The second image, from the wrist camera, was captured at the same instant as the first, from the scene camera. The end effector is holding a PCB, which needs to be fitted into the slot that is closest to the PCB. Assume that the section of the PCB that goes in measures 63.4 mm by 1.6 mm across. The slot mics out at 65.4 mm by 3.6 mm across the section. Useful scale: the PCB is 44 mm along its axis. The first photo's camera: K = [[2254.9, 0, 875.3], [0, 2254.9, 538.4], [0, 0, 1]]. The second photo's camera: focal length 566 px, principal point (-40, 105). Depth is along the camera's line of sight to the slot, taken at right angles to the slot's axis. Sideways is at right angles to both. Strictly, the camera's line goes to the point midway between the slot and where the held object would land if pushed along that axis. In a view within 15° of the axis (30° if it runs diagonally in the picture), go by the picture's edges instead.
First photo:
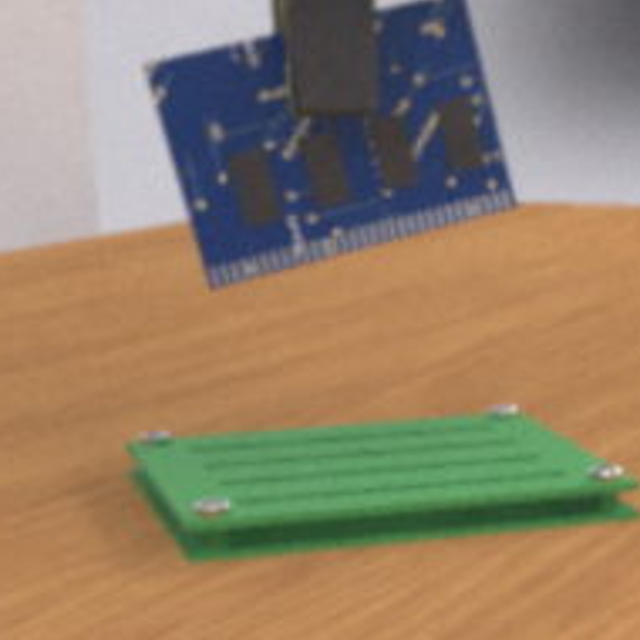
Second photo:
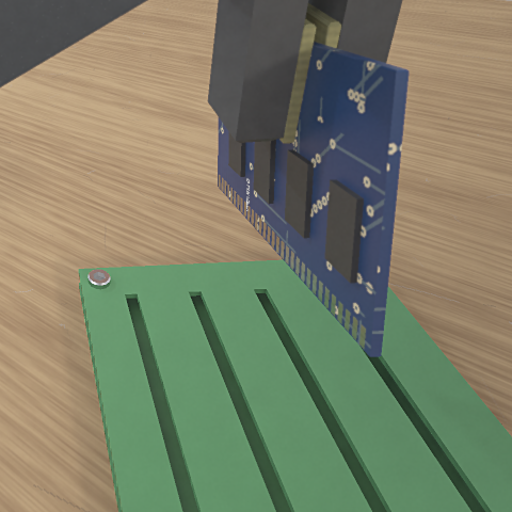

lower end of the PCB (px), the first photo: (367, 247)
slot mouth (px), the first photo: (384, 470)
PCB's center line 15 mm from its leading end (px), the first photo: (347, 173)
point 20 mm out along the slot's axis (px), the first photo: (379, 372)
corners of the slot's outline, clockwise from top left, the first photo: (218, 482), (537, 455), (542, 458), (221, 485)
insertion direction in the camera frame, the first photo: [0.00, 0.97, 0.24]
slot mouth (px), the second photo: (237, 395)
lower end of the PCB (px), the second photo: (277, 249)
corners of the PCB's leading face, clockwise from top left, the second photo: (219, 188), (225, 188), (376, 352), (365, 352)
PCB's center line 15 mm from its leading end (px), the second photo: (280, 181)
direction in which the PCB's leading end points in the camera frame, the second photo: [0.11, 0.96, 0.26]
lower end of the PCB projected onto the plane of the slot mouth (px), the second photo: (249, 392)
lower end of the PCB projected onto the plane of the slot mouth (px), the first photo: (377, 467)

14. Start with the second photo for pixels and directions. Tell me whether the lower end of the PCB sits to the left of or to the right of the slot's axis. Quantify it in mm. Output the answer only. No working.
right, 2.4 mm

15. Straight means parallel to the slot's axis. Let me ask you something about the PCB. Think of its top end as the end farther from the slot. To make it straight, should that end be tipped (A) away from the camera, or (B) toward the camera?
B

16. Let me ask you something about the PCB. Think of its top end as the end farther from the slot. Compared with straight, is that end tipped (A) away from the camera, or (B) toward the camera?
A

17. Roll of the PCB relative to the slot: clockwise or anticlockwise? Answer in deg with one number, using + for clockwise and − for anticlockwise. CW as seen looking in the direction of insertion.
0

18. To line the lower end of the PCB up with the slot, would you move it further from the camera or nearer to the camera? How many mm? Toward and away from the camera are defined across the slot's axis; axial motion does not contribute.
nearer, 2.0 mm

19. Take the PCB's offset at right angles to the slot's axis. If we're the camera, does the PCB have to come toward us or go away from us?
toward us

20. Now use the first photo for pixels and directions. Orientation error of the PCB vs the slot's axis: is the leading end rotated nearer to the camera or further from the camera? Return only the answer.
further
